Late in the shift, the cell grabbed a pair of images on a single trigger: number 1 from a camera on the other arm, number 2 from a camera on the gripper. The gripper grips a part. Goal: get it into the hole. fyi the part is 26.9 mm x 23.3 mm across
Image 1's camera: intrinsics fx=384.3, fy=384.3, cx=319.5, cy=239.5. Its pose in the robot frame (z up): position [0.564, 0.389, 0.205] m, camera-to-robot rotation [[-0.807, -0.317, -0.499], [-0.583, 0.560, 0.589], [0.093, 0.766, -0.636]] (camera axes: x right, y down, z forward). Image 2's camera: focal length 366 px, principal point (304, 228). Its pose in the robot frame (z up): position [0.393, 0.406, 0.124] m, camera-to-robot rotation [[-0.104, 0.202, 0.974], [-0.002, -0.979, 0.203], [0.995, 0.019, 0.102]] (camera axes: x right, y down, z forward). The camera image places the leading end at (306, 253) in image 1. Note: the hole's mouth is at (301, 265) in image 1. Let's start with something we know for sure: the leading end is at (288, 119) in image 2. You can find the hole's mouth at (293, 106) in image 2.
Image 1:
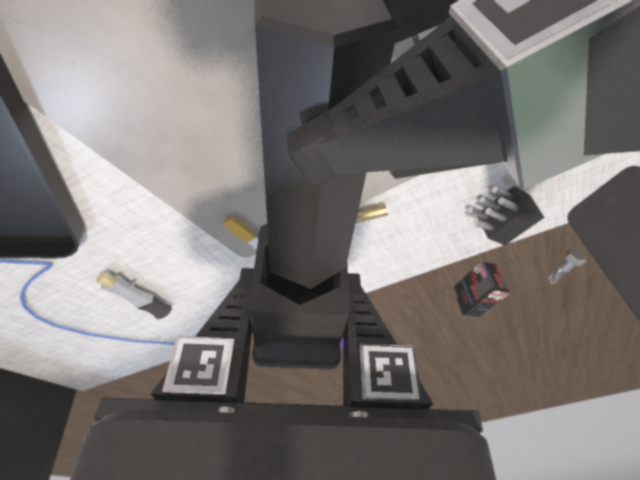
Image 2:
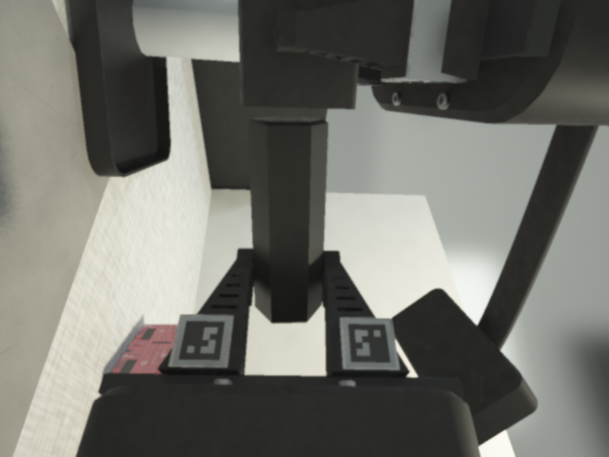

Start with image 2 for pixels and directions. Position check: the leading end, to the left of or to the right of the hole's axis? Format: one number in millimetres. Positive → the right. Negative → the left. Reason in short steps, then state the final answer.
Leading end at (288, 119), hole at (293, 106)
Gap along the axis ≈ 4.1 mm
Pushed straight in, it lands at (288, 106)
Its miss has a component of 5.0 px to the left
Scale that way ≈ 3.03 px/mm
Offset = 5.0 / 3.03 = 1.7 mm
So: -1.7
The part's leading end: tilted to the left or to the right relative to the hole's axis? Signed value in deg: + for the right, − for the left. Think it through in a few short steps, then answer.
Leading end at (288, 119)
50 mm back along its center line: (288, 256)
If it were straight, that would be at (286, 256)
The difference has a component of 2.3 px to the right
At about 2.64 px/mm, that's 2.3 / 2.64 = 0.9 mm
Its back end leans asin(0.9 / 50) = 1° that way, so its leading end points to the left
So: -1
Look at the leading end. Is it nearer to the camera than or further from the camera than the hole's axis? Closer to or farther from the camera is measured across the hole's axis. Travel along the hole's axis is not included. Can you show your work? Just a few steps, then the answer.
Image 2: leading end at (288, 119), hole at (293, 106)
Image 1: leading end at (306, 253), hole at (301, 265)
Let g be the gap along the axis, d the offset away from image 2's camera, and s the offset to the right in image 2
s ≈ -1.6 mm
In image 2 it looks 4.1 mm out along the axis: 1.0 g - 0.03 d = 4.1
In image 1 it looks 1.4 mm across the axis (right is positive): -0.99 d + 0.16 s = 1.4
Solving: g = 4.0 mm, d = -1.7 mm
So: Nearer
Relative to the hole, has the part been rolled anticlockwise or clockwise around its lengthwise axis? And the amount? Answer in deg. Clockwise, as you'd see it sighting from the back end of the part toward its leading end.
7° anticlockwise
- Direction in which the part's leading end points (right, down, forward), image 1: [-0.07, 0.61, 0.79]
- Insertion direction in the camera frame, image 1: [-0.07, 0.63, 0.78]
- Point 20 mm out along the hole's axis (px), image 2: (292, 166)
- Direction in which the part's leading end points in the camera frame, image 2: [0.01, -0.94, -0.35]
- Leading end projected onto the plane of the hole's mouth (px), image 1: (305, 261)
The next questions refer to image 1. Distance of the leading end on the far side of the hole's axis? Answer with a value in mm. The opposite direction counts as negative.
1.9
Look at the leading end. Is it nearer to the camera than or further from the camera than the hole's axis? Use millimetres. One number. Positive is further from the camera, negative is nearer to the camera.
1.9
